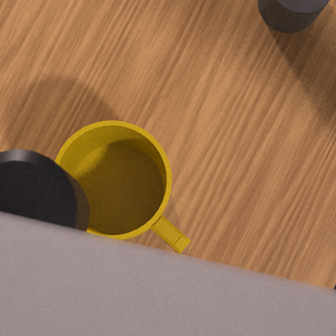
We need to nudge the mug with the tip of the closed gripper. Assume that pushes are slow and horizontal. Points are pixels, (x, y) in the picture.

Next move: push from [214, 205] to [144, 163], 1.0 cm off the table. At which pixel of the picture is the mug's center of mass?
[121, 191]

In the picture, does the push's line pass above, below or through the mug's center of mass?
Above it

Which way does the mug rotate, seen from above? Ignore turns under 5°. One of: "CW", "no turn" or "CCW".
CCW
